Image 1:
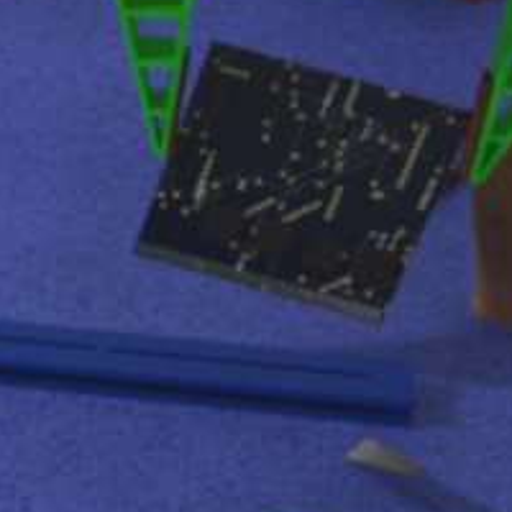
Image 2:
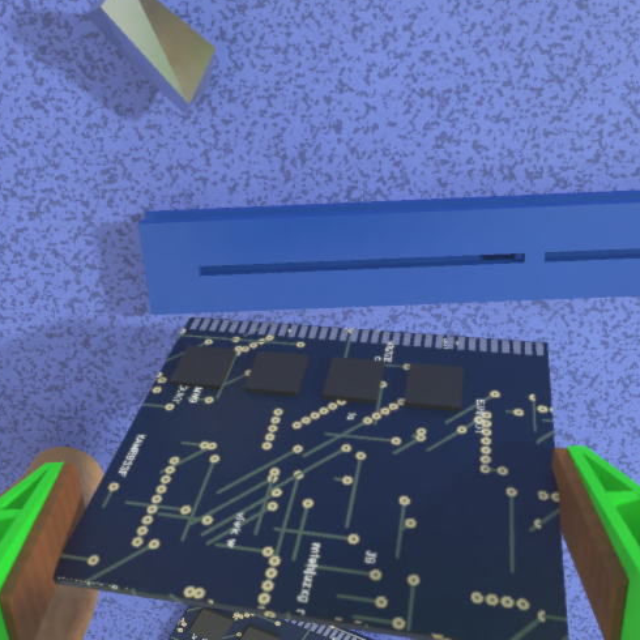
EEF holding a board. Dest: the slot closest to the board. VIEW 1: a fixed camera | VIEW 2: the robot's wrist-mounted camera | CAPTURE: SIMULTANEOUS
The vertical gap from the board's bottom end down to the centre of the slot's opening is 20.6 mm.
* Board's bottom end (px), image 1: (255, 288)
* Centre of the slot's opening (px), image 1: (238, 362)
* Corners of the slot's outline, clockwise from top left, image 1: (112, 347), (367, 373), (367, 377), (112, 351)
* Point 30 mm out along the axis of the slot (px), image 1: (258, 266)
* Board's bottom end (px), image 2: (360, 331)
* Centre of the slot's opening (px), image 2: (360, 264)
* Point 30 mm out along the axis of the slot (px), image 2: (367, 329)
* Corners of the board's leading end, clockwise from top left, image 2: (196, 316), (539, 341), (539, 347), (197, 322)
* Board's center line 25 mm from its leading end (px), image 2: (337, 425)
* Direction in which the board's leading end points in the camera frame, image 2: [0.20, -0.56, 0.80]
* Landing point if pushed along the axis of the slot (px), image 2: (356, 287)
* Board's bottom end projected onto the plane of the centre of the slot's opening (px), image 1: (242, 353)

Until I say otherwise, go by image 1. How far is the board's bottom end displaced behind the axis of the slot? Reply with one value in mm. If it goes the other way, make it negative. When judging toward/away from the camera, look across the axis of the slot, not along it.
5

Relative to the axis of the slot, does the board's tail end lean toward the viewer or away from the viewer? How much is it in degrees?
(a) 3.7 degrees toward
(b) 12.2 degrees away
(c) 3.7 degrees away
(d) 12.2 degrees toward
b

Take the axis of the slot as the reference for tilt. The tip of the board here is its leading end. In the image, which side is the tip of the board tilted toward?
Left

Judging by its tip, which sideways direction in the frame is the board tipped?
Left
